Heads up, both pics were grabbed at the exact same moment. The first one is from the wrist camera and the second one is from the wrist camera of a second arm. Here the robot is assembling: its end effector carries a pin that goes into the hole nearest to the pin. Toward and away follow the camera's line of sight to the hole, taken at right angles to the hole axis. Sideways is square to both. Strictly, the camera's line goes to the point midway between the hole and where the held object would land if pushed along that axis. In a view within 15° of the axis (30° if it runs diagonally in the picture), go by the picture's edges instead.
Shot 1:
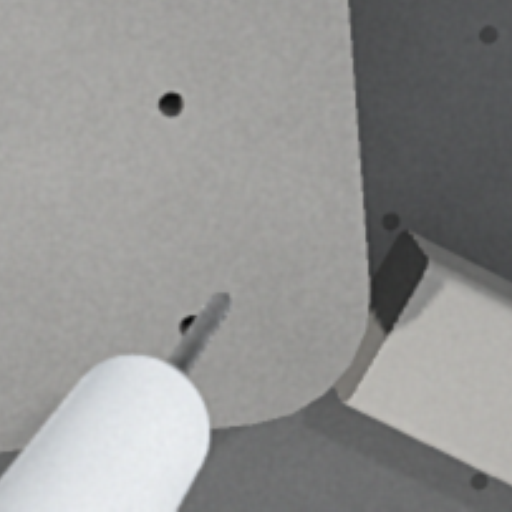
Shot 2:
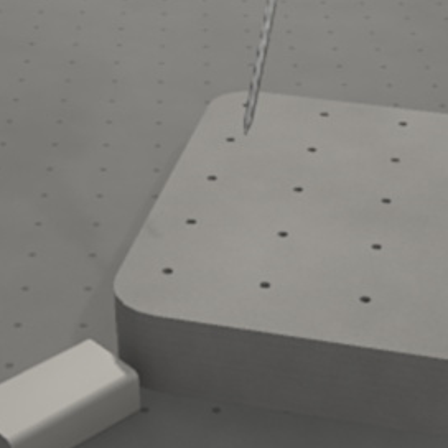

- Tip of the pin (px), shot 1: (227, 294)
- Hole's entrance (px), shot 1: (171, 104)
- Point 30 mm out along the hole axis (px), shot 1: (220, 208)
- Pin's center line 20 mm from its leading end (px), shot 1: (171, 377)
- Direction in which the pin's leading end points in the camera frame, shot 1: [0.32, -0.10, 0.94]
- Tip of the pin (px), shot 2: (245, 135)
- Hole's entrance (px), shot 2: (265, 285)
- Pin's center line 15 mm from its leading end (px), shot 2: (261, 53)
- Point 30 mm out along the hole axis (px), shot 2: (272, 155)
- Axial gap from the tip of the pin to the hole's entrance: 33 mm
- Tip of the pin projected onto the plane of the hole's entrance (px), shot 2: (239, 280)
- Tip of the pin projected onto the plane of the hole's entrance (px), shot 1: (172, 164)
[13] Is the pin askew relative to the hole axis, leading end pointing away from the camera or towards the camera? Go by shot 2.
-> Towards
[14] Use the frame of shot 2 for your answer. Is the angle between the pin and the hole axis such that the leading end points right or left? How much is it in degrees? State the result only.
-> 9° left
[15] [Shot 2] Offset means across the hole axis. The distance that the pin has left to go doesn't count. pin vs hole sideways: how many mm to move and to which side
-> 6 mm, right
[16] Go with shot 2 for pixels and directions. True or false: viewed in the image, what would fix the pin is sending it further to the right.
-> True
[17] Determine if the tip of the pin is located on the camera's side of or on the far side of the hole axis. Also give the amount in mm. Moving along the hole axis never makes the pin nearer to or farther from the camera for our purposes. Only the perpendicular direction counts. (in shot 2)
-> 1 mm to the far side
